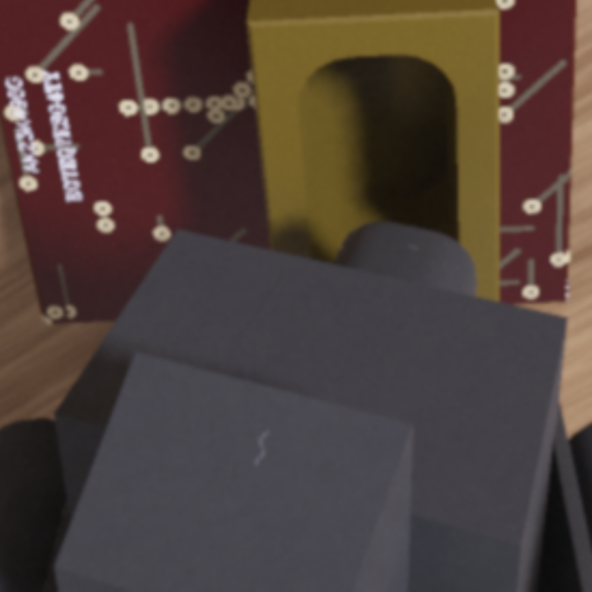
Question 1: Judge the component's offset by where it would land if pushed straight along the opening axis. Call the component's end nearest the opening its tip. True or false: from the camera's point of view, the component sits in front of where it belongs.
False
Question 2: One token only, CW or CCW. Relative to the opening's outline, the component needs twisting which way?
CCW
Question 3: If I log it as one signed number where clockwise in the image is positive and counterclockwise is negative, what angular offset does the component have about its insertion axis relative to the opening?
3.2°
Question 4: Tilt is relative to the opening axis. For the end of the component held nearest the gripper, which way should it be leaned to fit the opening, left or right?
right
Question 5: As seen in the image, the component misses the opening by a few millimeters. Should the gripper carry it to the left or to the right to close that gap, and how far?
To the left, 2.0 mm
